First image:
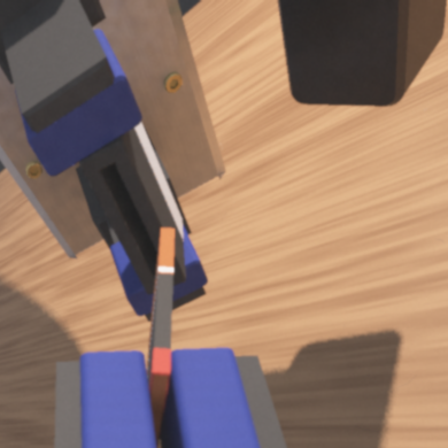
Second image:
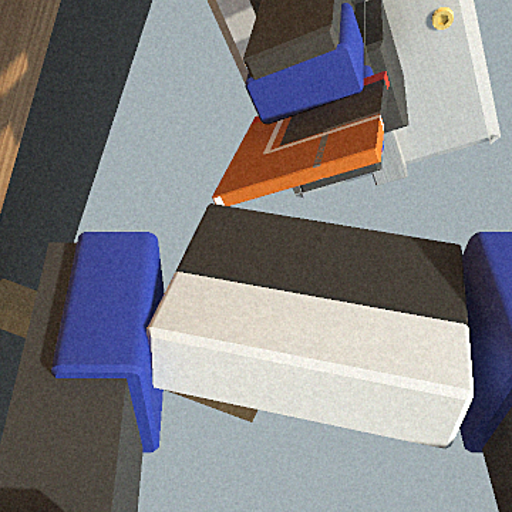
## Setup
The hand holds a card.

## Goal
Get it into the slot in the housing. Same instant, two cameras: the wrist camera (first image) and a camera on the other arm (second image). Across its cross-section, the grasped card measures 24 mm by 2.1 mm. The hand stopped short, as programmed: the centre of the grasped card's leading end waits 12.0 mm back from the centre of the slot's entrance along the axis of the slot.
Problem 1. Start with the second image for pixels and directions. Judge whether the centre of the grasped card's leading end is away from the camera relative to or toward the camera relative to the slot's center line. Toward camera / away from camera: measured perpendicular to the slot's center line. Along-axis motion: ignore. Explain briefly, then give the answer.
The second image: leading end at (291,181), slot at (326,250)
The first image: leading end at (160,289), slot at (136,227)
Let g be the gap along the axis, d the offset away from the second image's camera, and s the offset to the right in the second image
s ≈ -6.6 mm
In the second image it looks 8.3 mm out along the axis: 0.57 g - 0.82 d - 0.06 s = 8.3
In the first image it looks 10.3 mm out along the axis: 0.5 g + 0.45 d - 0.74 s = 10.3
Solving: g = 12.0 mm, d = -1.3 mm
Final answer: Toward
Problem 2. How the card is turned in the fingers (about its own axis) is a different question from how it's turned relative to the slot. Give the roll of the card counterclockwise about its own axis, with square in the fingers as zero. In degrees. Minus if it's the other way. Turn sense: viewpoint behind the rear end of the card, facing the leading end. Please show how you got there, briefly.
Across its leading end, its midline runs from (214,204) to (378,155)
Square in the fingers, that would run from (213,203) to (378,156)
So it's rolled about 1° clockwise
Final answer: -1
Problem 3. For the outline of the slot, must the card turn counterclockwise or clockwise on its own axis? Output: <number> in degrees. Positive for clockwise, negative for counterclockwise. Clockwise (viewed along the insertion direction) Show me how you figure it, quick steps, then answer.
Across its leading end, its midline runs from (214,204) to (378,155)
Matched to the slot, that would run from (206,167) to (380,195)
So it's rolled about 27° clockwise
Final answer: -27
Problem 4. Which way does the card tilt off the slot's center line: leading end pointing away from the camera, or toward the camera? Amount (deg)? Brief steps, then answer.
Leading end at (291,181)
20 mm back along its center line: (310,125)
If it were straight, that would be at (310,120)
The difference has a component of 4.9 px away from the camera
At about 5.92 px/mm, that's 4.9 / 5.92 = 0.8 mm
Its rear end leans asin(0.8 / 20) = 2° that way, so its leading end points toward the camera
Final answer: Toward, 2°
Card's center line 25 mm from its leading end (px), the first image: (154,396)
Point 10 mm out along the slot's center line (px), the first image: (135,258)
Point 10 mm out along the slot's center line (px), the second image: (335,208)
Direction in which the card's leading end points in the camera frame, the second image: [-0.23, 0.59, -0.78]
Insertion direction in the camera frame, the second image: [-0.23, 0.62, -0.75]
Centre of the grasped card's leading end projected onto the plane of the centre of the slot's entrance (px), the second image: (276,228)
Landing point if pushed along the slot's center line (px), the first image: (159,251)
